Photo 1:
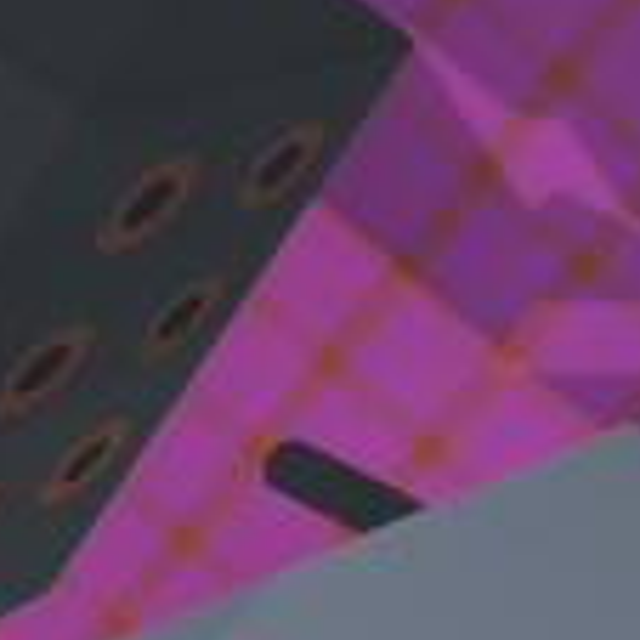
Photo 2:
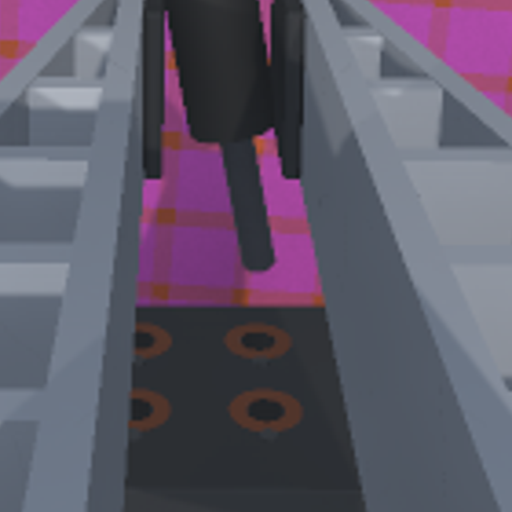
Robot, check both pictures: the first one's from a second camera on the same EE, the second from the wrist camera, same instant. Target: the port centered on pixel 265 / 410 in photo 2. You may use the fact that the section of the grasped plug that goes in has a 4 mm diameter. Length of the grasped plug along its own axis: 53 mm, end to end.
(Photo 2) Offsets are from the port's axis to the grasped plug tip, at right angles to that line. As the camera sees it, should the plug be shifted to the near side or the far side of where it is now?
the near side
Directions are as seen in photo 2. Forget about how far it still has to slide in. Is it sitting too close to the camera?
No
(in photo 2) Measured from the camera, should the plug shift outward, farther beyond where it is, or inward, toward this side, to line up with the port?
Inward
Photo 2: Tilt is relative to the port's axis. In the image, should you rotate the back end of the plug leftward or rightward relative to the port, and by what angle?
Rightward, 11°
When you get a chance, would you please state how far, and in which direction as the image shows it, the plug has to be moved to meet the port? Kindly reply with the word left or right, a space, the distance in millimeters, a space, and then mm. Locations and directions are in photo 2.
right 1.1 mm
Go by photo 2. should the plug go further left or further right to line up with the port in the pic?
further right
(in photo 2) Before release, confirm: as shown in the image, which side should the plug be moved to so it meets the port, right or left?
Right
